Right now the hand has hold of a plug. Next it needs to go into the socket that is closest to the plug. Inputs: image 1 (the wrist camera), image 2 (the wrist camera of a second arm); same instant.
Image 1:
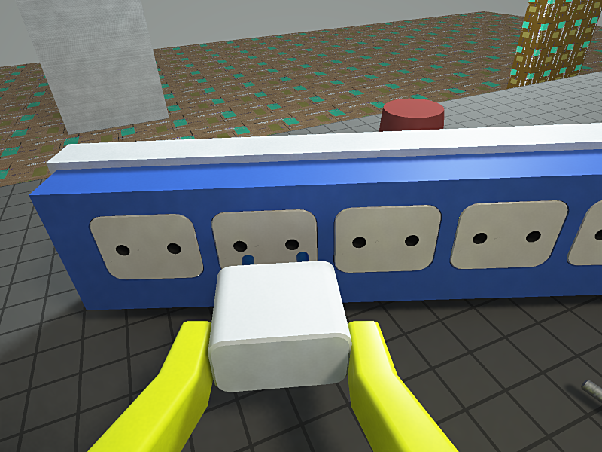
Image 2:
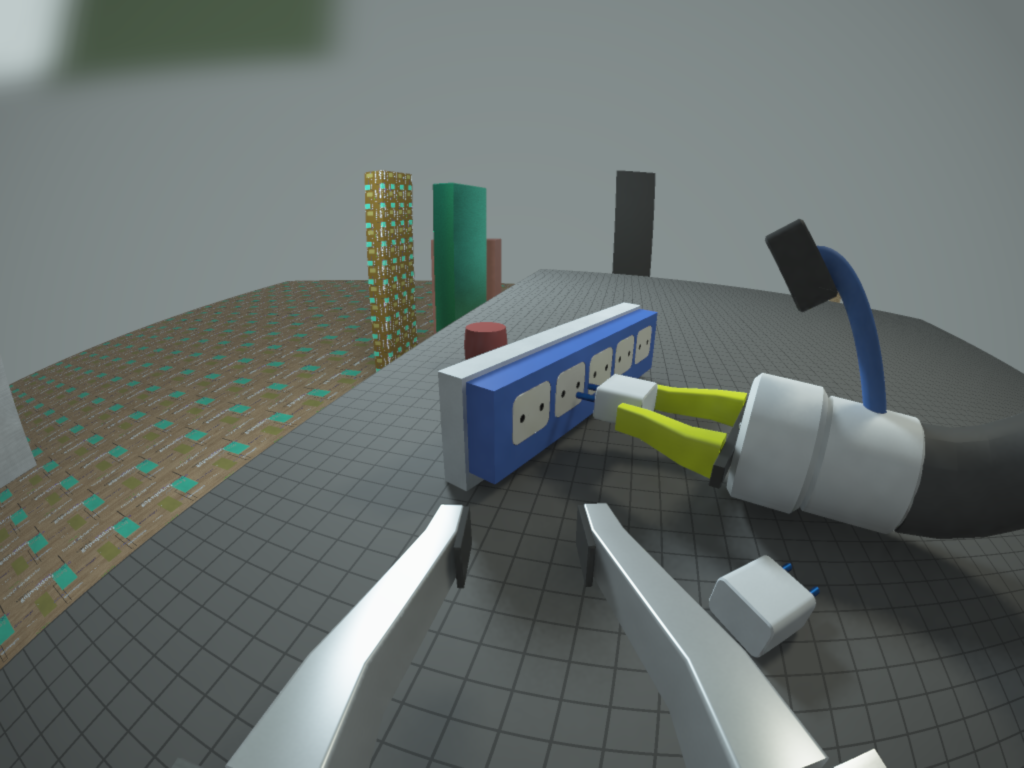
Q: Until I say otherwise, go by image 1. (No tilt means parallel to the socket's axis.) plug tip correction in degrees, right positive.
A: 5
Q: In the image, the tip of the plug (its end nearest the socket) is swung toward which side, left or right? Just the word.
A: left
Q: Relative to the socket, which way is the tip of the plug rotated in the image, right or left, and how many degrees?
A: Left, 5 degrees
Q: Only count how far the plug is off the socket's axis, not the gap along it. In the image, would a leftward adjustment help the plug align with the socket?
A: Yes
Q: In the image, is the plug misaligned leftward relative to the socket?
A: No
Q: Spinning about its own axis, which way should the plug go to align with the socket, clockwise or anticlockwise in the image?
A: It should go anticlockwise.
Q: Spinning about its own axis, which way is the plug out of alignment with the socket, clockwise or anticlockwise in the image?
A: It's out clockwise.
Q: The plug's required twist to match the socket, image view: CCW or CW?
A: CCW
